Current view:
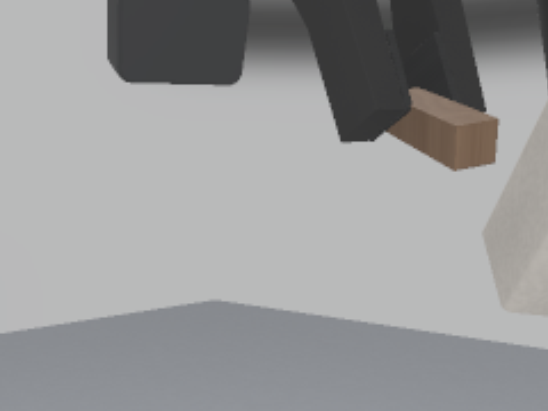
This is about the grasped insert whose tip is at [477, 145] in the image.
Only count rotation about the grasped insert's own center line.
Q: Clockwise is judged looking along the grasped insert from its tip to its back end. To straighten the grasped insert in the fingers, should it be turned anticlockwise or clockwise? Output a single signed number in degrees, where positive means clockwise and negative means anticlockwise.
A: 12
